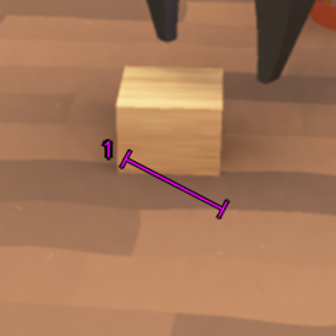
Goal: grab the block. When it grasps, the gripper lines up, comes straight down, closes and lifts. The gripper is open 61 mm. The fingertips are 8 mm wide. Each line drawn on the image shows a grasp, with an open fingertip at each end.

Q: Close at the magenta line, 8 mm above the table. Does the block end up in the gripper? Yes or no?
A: No
